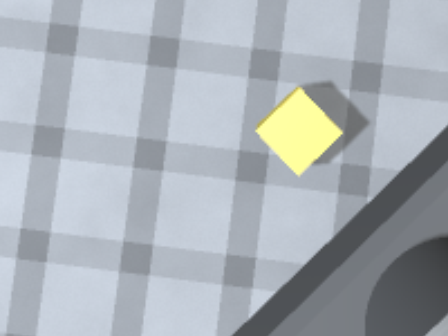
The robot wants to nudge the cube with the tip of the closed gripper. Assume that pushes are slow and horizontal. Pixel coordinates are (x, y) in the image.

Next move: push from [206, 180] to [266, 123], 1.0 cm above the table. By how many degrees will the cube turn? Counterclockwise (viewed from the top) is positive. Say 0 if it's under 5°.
-32
